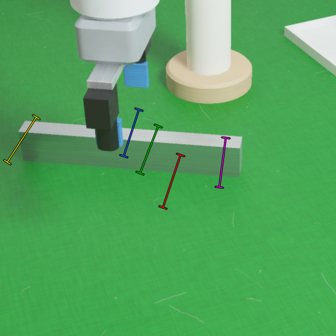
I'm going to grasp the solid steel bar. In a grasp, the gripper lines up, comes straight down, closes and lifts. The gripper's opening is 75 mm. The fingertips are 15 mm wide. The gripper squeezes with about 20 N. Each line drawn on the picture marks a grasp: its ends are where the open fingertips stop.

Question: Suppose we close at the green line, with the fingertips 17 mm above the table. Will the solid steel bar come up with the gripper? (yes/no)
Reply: yes
